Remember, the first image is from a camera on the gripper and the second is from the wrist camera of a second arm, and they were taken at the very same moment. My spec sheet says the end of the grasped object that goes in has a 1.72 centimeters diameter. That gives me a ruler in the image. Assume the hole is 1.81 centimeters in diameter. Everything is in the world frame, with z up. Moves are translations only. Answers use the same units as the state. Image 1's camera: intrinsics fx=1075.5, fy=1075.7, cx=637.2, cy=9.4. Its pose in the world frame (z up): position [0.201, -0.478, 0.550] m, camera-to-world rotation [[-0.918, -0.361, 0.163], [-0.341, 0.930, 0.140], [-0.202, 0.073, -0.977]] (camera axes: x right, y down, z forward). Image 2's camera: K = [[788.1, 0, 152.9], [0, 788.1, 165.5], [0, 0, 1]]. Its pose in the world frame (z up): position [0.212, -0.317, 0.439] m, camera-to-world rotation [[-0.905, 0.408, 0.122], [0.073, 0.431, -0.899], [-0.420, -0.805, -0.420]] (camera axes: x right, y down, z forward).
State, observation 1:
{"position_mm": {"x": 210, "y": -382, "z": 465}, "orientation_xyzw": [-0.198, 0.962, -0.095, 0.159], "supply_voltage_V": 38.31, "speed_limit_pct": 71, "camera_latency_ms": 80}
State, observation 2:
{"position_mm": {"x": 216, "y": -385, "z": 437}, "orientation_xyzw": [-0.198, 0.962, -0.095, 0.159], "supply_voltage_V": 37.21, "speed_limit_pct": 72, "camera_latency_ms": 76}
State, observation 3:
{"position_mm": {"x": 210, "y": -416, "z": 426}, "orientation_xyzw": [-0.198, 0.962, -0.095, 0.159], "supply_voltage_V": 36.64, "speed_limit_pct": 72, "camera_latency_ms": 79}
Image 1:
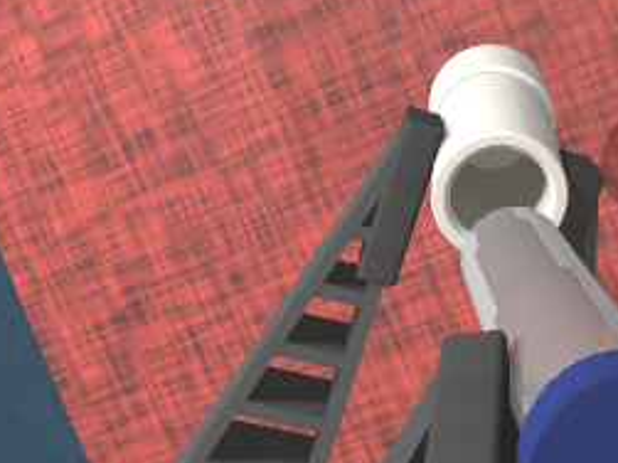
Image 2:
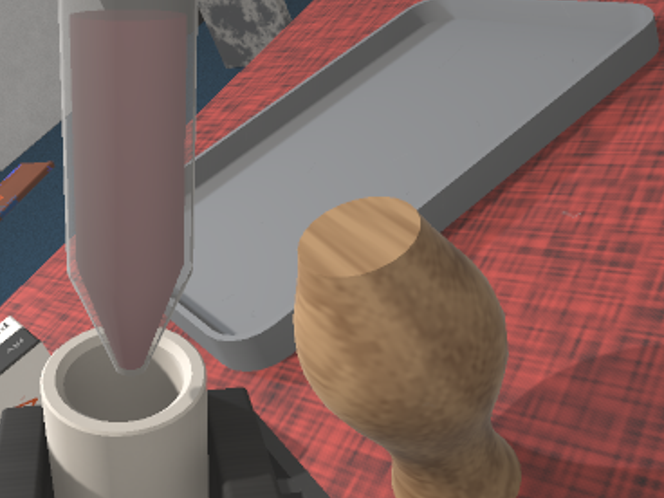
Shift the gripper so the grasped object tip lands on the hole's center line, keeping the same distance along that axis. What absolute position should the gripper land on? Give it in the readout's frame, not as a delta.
{"x": 211, "y": -421, "z": 426}
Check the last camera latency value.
79 ms
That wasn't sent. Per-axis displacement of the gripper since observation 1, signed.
{"x": 0, "y": -34, "z": -39}
